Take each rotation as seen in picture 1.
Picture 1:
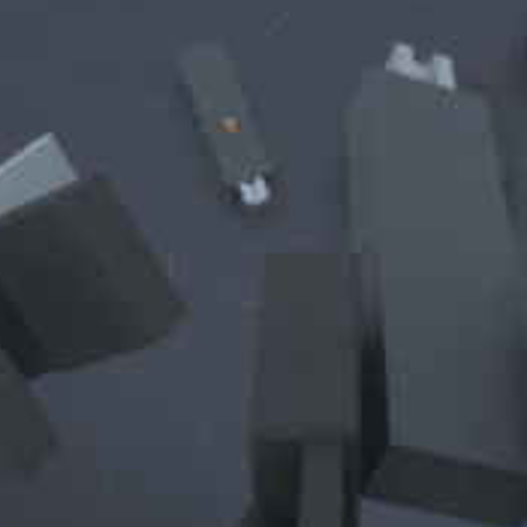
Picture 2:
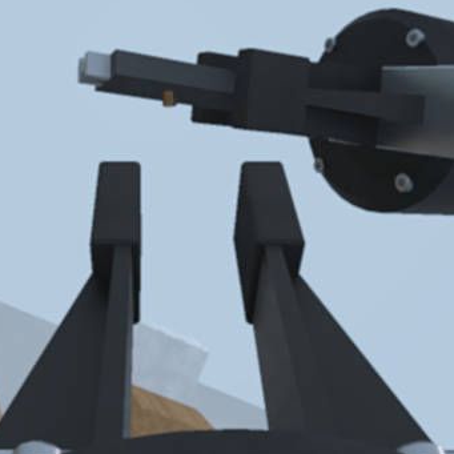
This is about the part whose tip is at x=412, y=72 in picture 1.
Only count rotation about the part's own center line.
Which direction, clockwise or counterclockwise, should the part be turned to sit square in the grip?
counterclockwise
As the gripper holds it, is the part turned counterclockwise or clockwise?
clockwise
